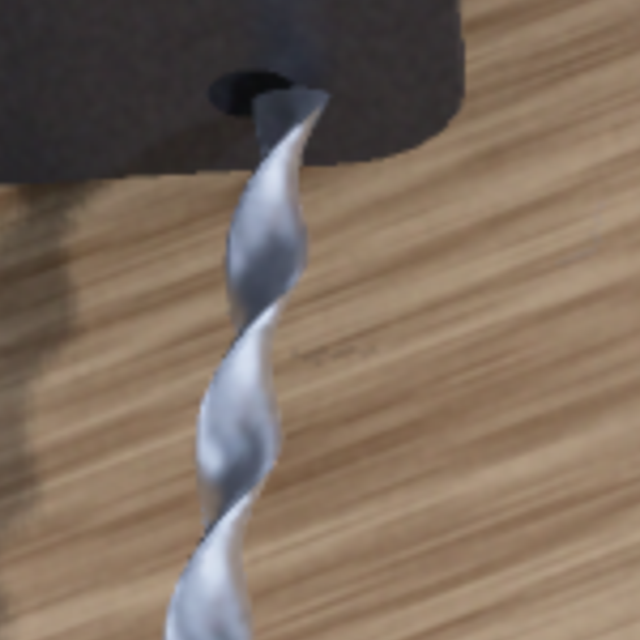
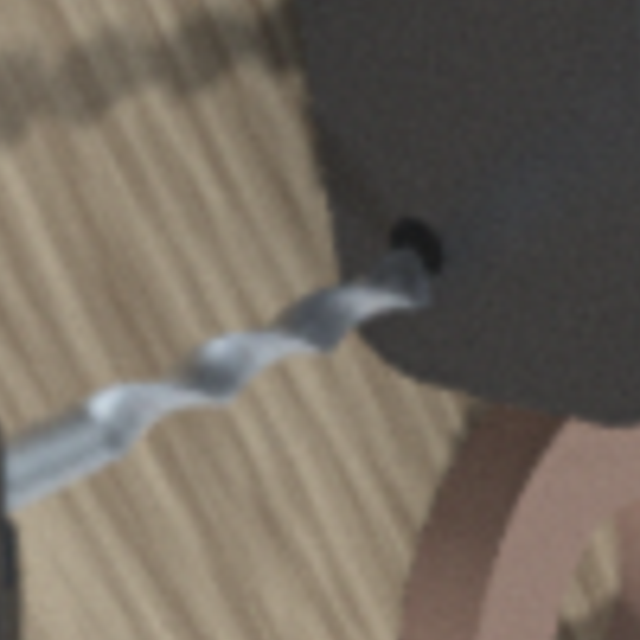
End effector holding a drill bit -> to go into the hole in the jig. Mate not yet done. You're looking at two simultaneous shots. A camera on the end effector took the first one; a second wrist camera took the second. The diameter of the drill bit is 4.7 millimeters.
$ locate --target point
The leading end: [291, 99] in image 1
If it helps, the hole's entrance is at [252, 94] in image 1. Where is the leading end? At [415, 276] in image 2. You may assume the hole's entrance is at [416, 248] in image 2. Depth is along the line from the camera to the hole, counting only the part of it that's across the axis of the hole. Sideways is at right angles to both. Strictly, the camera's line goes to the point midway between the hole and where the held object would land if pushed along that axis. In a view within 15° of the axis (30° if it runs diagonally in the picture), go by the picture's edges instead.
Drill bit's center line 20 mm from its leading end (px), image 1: [243, 409]
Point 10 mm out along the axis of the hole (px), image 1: [253, 248]
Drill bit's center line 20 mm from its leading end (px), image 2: [253, 355]
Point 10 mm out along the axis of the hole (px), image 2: [335, 301]
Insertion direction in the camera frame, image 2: [0.67, -0.35, 0.65]
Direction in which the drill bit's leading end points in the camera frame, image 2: [0.66, -0.23, 0.72]
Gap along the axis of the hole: 0.4 mm
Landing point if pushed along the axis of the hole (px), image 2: [419, 274]
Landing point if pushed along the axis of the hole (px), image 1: [291, 92]
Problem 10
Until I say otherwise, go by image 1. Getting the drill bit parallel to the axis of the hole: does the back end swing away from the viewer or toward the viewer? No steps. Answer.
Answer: Away
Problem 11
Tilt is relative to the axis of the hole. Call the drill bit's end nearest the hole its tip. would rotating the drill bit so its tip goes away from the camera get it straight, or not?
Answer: no
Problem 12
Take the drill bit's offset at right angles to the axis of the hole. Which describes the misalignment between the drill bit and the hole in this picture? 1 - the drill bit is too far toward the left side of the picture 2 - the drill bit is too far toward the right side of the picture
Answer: 2
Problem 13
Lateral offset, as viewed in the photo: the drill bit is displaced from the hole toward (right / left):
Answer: Right
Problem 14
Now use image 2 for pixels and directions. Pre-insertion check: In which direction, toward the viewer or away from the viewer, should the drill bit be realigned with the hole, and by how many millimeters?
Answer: Toward the viewer, 1.3 mm
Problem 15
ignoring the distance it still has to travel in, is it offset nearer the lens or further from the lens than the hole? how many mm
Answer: further from the lens, 1.3 mm
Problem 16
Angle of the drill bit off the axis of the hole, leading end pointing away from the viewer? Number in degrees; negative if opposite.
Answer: 7
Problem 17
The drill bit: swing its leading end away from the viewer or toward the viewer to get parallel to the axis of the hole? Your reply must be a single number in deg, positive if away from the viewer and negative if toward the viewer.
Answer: -7
